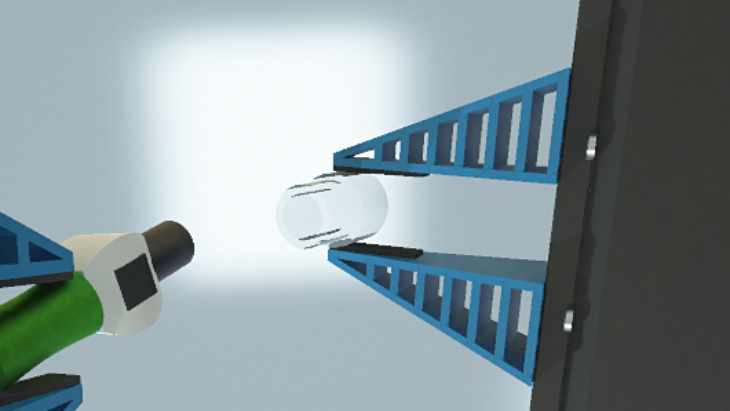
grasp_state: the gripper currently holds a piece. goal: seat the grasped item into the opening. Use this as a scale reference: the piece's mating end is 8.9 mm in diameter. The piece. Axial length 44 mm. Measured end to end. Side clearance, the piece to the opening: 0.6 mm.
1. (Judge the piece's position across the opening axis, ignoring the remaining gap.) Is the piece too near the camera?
No

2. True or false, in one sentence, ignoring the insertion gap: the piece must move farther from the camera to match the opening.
False, it must not move farther from the camera.

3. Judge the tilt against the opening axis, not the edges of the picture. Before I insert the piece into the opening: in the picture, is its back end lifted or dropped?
Dropped

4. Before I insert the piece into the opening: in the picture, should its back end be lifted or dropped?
Lifted

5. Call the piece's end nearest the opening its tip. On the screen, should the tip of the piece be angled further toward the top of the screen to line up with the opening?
No
